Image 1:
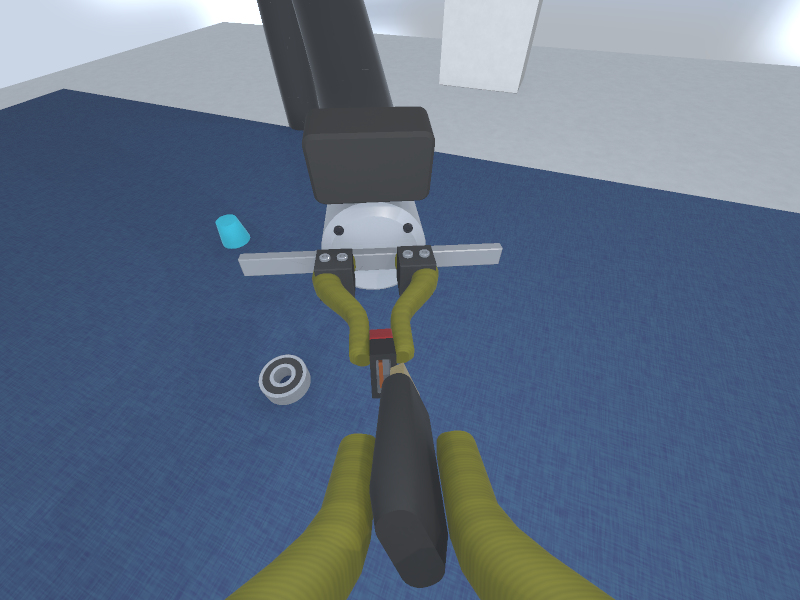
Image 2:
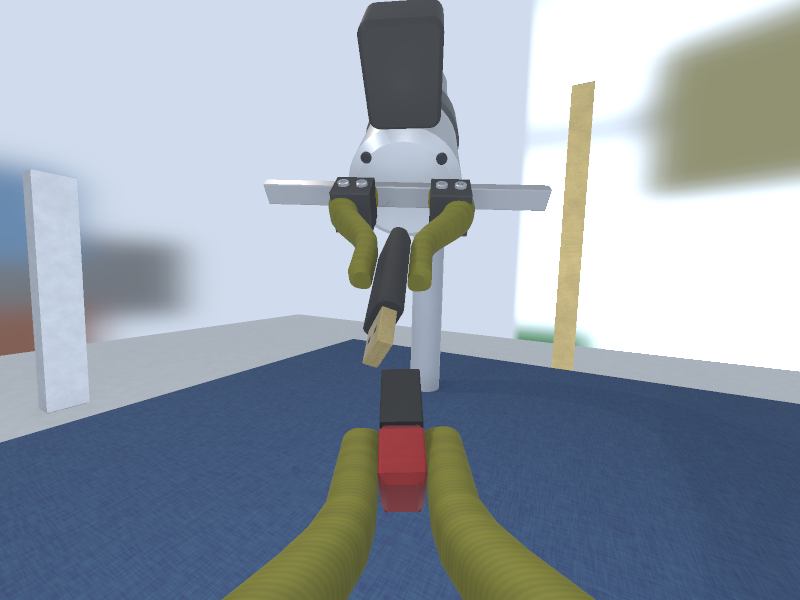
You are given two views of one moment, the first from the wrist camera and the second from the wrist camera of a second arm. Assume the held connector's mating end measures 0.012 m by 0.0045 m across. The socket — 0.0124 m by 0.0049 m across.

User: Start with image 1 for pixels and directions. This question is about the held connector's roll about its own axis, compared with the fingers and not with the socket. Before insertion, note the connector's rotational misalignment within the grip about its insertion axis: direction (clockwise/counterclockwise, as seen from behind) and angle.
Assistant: Counterclockwise, 23°
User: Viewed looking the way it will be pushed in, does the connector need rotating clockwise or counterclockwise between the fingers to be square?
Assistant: clockwise
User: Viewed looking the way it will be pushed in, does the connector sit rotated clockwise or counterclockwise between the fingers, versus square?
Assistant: counterclockwise
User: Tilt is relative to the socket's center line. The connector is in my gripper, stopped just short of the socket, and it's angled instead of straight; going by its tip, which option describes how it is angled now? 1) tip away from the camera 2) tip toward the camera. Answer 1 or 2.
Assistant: 1
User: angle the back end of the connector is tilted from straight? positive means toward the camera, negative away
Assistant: +5°
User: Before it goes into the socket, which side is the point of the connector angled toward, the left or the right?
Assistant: It's angled toward the right.
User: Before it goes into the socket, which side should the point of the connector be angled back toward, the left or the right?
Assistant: It should be angled back toward the left.
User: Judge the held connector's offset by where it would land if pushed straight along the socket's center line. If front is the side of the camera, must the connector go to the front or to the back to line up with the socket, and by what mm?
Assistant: To the back, 2 mm.
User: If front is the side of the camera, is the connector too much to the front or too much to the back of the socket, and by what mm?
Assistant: Too much to the front, 2 mm.
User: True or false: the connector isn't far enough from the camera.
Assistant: True
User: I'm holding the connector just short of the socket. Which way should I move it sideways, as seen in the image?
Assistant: Left.
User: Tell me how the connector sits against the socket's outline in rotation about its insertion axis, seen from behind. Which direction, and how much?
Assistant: Counterclockwise, 23 degrees
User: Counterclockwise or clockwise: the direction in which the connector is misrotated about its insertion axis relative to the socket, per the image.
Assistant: counterclockwise
